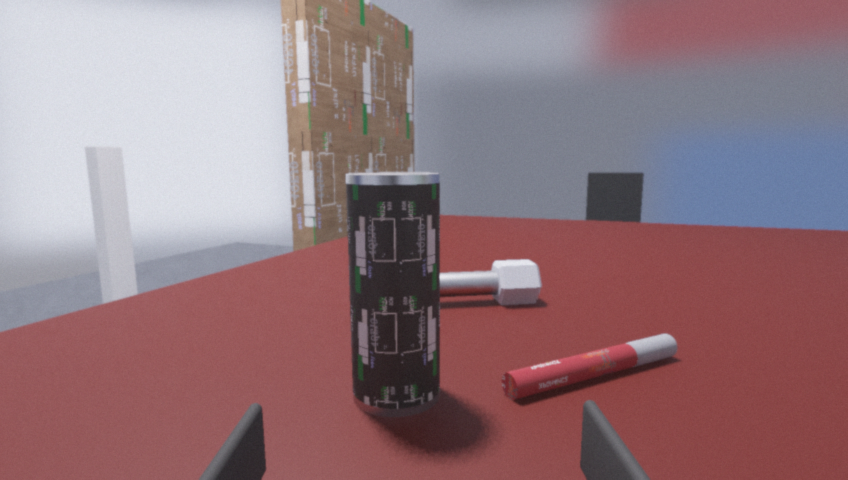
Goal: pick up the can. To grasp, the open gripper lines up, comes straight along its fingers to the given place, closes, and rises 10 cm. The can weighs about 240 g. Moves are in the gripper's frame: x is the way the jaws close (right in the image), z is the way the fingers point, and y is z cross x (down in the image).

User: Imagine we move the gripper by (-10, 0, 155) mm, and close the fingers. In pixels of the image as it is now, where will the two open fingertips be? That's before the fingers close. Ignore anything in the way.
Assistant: (334, 284) and (474, 283)

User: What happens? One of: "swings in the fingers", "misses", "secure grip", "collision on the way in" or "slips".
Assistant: secure grip
